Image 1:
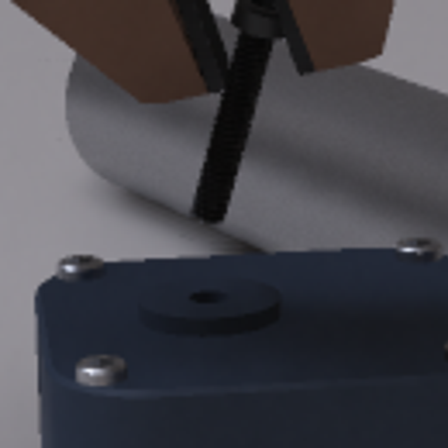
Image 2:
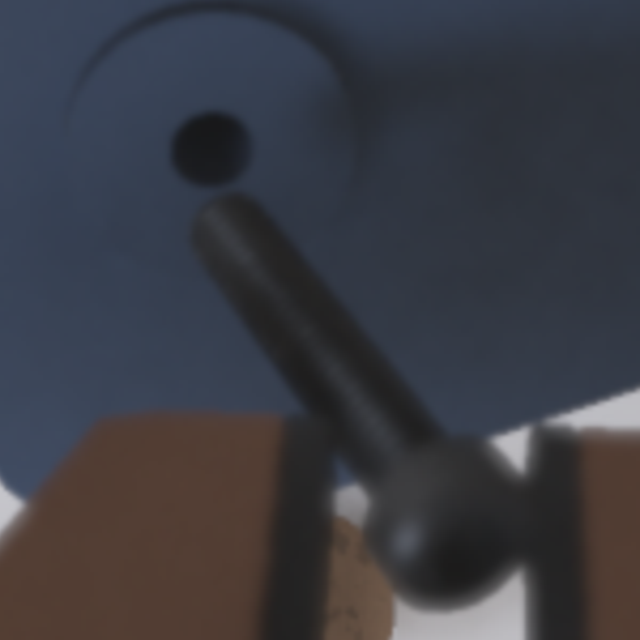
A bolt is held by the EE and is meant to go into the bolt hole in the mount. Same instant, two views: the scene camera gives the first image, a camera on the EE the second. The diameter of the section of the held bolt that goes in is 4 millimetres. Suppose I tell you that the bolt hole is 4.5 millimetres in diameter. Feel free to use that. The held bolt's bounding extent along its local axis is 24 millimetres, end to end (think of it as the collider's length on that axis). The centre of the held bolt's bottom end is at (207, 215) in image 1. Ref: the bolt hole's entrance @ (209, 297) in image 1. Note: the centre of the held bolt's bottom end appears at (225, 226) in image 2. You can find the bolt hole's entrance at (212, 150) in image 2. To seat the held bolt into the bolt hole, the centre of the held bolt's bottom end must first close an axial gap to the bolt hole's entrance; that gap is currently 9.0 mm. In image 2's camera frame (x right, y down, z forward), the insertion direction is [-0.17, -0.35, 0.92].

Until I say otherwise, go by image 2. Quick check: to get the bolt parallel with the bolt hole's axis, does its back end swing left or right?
left
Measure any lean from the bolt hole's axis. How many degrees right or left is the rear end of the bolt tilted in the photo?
16° right.
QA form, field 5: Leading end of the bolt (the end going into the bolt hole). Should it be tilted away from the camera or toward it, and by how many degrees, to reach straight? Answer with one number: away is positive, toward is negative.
7°
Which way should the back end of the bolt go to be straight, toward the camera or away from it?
Toward the camera, by 7°.
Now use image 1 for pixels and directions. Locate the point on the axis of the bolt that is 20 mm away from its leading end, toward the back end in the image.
(255, 41)
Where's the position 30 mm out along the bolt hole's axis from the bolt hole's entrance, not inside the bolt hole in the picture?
(203, 18)
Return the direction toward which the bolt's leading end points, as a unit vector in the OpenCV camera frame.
[-0.23, 0.81, 0.54]
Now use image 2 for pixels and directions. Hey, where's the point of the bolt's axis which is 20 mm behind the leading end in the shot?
(418, 479)
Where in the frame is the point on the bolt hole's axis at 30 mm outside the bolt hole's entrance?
(271, 490)
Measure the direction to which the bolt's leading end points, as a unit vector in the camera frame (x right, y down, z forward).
[-0.45, -0.39, 0.81]
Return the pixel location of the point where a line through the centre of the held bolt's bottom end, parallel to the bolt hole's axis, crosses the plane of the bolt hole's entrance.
(212, 150)
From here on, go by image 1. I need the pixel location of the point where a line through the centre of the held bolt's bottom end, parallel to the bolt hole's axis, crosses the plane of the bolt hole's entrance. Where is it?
(209, 297)
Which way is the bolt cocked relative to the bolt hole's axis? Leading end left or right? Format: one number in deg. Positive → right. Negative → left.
-16
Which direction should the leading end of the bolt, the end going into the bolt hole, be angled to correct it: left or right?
right
